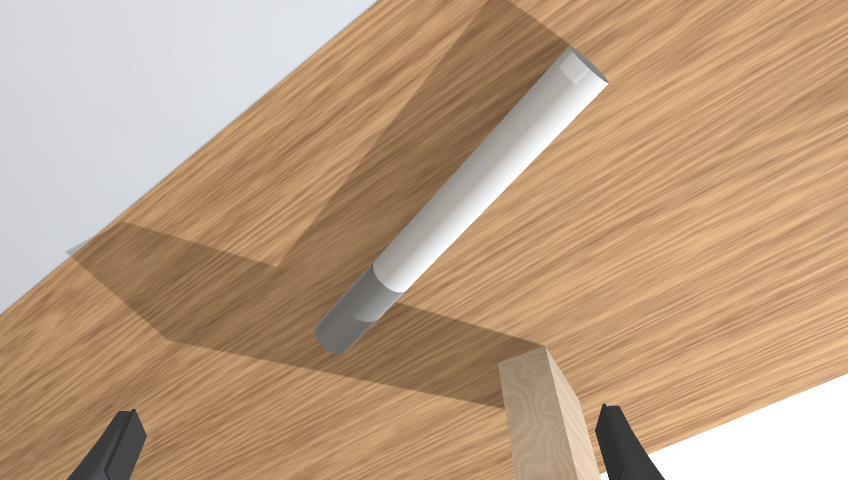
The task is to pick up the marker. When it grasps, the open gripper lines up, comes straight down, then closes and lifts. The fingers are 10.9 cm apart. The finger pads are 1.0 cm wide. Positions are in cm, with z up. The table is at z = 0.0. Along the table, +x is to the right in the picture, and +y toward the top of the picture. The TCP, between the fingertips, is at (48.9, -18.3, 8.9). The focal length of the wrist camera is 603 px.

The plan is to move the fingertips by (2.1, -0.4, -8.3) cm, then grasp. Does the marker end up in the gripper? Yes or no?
Yes

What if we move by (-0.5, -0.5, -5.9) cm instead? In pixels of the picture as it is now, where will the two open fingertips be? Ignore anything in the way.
(195, 278) and (534, 275)

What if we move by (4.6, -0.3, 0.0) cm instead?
(335, 426) and (782, 421)
